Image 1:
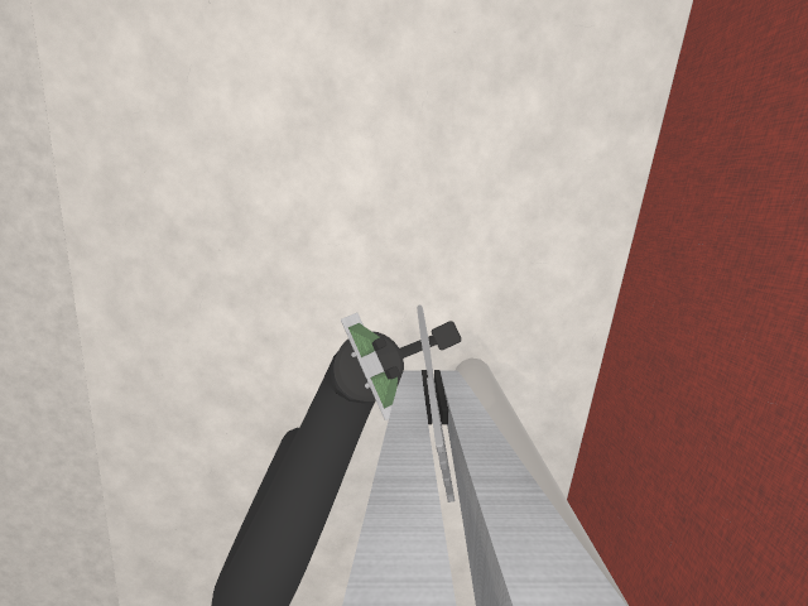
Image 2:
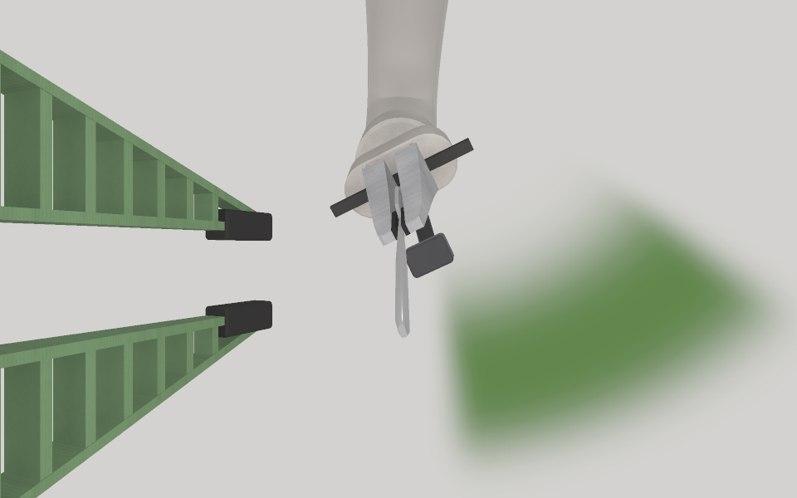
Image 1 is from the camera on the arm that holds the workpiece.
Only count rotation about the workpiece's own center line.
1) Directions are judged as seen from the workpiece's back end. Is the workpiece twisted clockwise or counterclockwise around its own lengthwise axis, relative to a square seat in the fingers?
Counterclockwise
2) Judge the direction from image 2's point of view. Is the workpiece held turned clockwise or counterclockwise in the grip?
Clockwise
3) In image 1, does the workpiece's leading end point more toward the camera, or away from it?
Away
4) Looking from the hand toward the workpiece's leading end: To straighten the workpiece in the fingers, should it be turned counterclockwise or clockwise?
Clockwise
